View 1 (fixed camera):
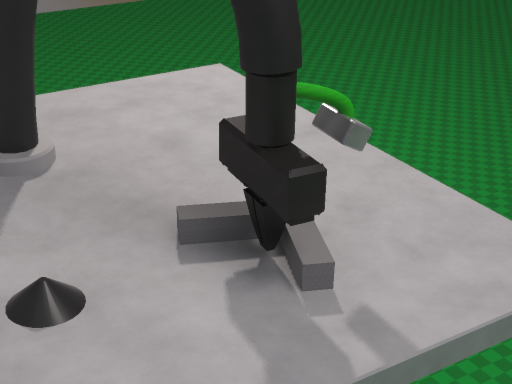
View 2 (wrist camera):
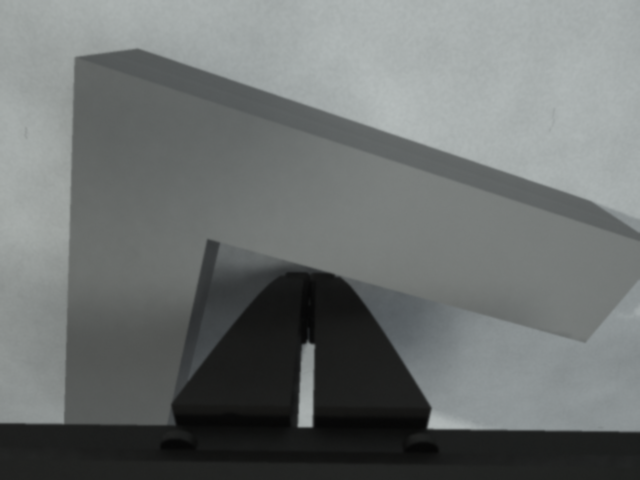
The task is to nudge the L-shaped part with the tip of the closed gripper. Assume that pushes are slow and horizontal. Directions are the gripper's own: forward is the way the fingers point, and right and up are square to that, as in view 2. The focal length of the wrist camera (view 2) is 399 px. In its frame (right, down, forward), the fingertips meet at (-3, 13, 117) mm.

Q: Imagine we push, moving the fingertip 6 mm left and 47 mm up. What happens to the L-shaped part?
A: It slides, and turns counterclockwise by about 15° (seen from above).

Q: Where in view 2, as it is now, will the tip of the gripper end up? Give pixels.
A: (284, 119)

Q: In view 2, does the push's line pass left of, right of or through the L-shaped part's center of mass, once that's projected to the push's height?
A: Right of it

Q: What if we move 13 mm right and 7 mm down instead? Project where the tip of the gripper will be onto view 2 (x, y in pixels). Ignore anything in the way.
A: (354, 302)

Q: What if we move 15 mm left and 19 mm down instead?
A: (261, 333)

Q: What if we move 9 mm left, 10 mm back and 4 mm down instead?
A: (277, 316)

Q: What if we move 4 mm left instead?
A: (297, 283)
